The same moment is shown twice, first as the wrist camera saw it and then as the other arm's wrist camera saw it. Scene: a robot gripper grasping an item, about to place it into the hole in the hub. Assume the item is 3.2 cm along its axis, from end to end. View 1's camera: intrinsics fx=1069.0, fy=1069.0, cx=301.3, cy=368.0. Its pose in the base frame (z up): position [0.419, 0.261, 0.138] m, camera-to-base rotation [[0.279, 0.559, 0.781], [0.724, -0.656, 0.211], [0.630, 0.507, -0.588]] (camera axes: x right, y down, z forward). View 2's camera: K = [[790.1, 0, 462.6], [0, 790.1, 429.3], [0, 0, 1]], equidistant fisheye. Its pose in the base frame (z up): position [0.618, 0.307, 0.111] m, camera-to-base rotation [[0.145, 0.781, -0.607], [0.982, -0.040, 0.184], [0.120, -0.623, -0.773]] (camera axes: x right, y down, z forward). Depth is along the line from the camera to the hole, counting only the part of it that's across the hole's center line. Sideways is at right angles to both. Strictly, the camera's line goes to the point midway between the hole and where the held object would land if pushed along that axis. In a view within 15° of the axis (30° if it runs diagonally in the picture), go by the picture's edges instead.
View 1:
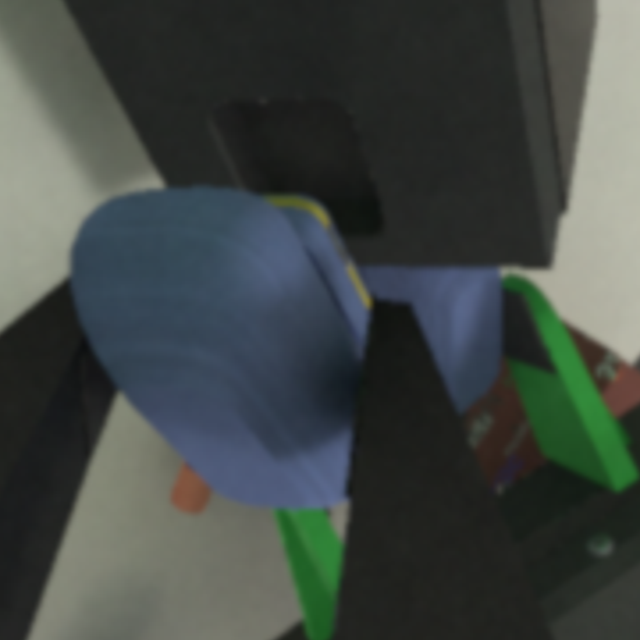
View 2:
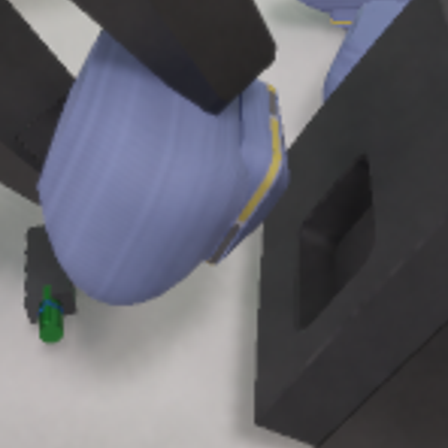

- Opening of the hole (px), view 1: (300, 174)
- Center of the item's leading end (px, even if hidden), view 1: (288, 231)
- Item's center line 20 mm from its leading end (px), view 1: (249, 362)
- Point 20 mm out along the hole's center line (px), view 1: (262, 287)
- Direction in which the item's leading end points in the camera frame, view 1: [0.24, -0.86, 0.44]
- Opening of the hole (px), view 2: (331, 238)
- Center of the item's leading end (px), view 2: (271, 184)
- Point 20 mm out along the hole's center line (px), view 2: (218, 181)
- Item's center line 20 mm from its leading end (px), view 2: (151, 130)
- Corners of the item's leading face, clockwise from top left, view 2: (285, 140), (289, 184), (257, 229), (254, 184)
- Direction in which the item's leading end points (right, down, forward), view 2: [0.74, 0.25, 0.62]
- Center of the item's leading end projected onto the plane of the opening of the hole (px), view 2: (339, 220)
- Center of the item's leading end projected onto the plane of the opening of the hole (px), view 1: (311, 162)
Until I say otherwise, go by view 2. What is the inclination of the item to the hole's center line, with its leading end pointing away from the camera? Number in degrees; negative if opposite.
3
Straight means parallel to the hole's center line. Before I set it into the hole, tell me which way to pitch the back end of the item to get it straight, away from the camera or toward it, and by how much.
Away from the camera by 3°
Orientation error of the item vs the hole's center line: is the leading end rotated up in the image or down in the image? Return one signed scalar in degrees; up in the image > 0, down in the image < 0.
3
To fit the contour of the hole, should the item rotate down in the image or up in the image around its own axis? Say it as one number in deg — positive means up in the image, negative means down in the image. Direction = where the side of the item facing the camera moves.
-3
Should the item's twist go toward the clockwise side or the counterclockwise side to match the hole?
clockwise
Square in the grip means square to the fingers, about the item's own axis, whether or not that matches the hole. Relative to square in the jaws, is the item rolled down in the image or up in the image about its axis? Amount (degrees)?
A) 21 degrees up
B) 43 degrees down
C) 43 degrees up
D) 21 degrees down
A
